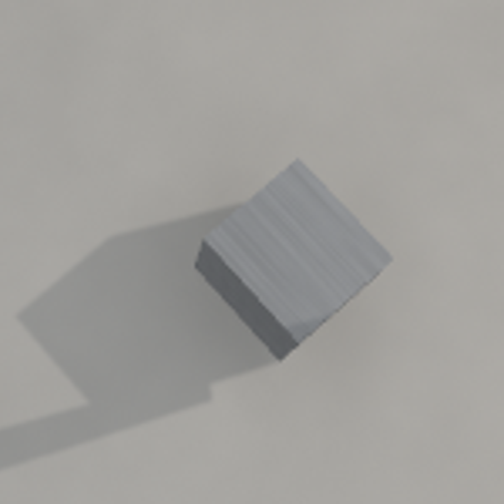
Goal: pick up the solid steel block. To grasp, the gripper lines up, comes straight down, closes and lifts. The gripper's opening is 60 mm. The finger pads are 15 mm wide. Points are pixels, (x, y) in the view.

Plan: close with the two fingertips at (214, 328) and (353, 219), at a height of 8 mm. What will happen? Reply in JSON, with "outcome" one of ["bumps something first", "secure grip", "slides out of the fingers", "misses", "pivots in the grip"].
{"outcome": "secure grip"}
